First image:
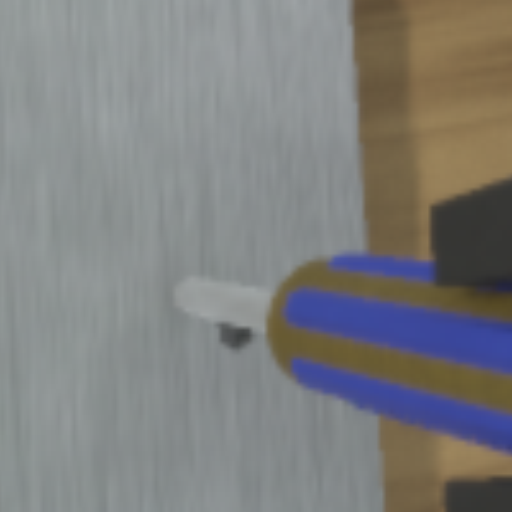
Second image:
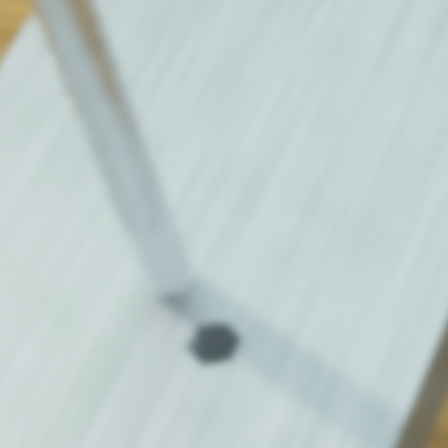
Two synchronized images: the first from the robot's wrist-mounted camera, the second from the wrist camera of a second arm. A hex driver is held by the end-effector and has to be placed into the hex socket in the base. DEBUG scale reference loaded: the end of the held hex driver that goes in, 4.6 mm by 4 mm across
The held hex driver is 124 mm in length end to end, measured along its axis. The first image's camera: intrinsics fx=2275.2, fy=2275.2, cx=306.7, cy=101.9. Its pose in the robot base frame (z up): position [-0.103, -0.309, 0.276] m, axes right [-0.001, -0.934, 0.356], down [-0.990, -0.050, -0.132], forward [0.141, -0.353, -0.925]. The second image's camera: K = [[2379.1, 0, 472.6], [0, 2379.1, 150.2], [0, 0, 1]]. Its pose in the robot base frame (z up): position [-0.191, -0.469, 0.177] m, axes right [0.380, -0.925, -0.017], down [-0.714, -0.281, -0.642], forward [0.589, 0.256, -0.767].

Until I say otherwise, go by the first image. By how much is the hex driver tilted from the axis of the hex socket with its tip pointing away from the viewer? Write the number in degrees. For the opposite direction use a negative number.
3

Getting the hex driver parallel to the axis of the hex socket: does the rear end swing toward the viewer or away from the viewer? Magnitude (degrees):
Away, 3 degrees

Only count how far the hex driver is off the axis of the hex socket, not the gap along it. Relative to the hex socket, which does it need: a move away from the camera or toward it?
away

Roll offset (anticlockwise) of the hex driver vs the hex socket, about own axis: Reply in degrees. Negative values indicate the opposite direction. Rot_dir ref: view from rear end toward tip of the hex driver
-1

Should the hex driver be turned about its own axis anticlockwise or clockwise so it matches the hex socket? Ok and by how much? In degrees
Anticlockwise, 1 degree
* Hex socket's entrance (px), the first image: [235, 330]
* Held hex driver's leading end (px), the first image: [190, 295]
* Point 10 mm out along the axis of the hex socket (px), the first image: [263, 327]
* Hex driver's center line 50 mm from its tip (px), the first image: [324, 323]
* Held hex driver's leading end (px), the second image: [168, 276]
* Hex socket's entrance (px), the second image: [213, 343]
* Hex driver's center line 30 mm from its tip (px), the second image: [89, 69]
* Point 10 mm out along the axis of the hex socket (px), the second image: [201, 272]
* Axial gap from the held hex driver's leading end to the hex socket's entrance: 1.3 mm
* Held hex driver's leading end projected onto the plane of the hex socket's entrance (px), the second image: [169, 285]
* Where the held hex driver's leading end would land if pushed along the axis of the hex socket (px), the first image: [187, 295]
